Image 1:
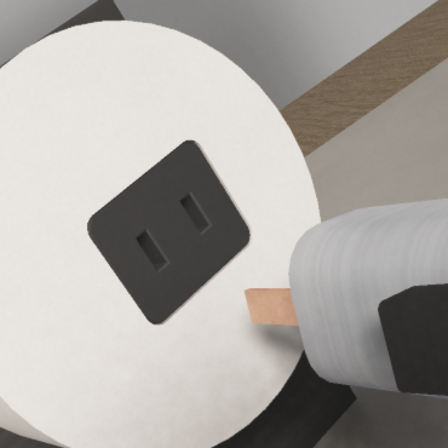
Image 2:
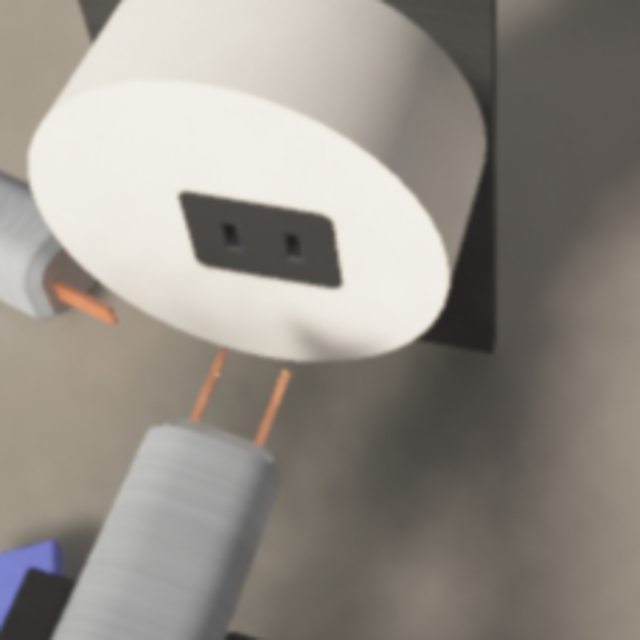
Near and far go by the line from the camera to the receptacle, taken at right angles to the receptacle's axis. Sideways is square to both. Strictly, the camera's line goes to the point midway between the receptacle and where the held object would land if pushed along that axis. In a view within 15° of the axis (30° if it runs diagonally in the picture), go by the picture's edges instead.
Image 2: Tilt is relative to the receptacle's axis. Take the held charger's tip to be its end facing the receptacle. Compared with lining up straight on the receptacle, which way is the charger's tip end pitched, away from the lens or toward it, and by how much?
Toward the lens, 3°

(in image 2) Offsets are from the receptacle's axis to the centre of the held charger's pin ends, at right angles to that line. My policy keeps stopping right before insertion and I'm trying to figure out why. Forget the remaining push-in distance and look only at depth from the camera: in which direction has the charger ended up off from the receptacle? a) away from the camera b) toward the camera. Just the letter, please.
a

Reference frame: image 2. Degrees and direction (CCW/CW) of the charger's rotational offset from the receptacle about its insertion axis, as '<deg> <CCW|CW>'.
19 CW

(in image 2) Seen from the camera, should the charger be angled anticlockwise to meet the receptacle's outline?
Yes

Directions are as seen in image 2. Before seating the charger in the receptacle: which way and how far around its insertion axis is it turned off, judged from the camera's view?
clockwise 19°

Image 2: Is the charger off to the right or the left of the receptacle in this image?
The right
